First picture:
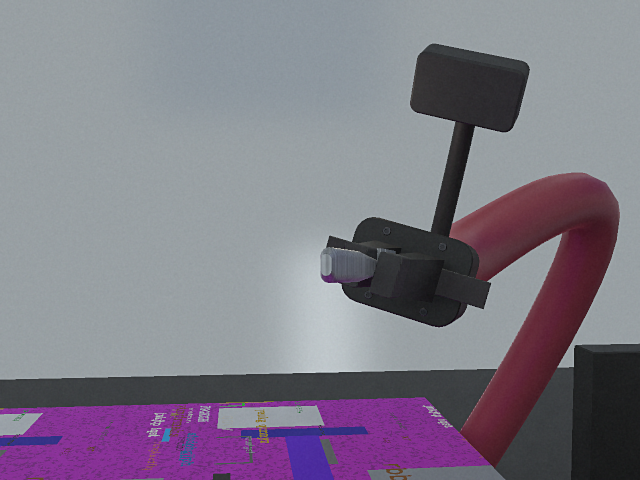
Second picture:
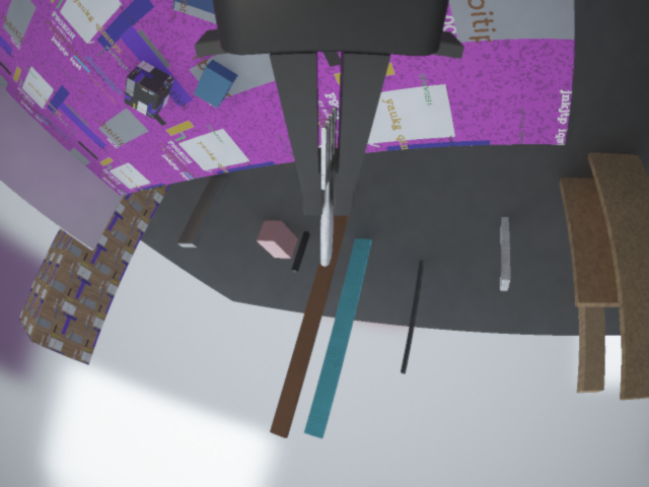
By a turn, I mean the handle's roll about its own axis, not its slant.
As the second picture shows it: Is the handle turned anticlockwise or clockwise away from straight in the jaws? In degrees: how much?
16° clockwise
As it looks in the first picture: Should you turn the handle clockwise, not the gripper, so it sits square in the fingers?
Yes
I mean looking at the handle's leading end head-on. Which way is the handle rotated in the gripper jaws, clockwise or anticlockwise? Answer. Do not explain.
Anticlockwise
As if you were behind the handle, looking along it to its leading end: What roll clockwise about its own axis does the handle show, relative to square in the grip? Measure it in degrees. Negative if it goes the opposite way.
16
